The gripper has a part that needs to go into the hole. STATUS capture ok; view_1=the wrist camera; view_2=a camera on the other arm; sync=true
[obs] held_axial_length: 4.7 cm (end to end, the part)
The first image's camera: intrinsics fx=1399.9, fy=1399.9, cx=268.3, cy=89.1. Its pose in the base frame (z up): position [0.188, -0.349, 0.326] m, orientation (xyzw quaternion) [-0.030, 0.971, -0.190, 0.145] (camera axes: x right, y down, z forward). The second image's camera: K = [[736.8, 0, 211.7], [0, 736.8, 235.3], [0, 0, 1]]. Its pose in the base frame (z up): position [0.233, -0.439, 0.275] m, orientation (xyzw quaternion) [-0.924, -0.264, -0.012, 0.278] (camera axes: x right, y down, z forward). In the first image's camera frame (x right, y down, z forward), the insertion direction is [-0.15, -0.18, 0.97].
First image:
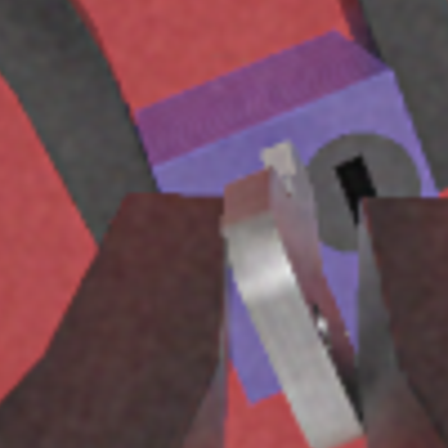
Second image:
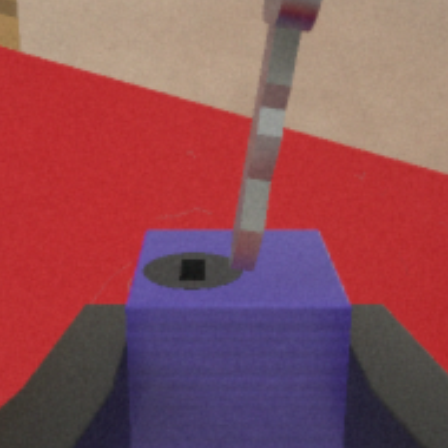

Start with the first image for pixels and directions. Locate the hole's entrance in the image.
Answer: [360, 193]

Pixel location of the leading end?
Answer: [286, 160]

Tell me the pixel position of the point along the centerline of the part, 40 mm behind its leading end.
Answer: [296, 316]

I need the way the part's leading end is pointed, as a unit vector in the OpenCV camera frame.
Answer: [-0.01, -0.24, 0.97]

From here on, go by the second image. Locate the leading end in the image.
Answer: [241, 266]

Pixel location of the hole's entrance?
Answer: [192, 270]

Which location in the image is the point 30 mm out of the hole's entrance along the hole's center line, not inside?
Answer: [190, 35]

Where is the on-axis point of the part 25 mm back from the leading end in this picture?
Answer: [279, 58]

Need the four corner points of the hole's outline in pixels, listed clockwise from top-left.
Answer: [181, 259], [205, 259], [205, 281], [179, 281]

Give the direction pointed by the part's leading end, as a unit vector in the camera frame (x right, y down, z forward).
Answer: [-0.15, 0.94, 0.32]

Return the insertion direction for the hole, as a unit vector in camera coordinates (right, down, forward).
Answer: [0.00, 0.95, 0.33]

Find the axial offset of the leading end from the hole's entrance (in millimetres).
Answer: 3.3 mm

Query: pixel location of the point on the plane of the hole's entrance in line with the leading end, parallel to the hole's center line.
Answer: [241, 291]

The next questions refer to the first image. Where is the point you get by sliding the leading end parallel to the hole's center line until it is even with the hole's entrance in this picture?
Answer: [281, 153]

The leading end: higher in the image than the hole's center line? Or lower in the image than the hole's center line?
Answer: higher

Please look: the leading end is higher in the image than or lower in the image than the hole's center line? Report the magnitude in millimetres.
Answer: higher, 4.6 mm

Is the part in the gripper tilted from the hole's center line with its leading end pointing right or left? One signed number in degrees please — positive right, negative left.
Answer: +8

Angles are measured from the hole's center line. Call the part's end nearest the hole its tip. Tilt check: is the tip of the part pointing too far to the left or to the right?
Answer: right

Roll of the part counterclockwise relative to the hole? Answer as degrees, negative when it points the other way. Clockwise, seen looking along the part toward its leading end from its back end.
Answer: +2

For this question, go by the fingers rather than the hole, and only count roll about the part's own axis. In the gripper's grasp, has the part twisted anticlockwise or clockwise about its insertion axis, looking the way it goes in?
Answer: Anticlockwise

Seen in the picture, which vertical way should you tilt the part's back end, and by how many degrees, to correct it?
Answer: Up, 3°
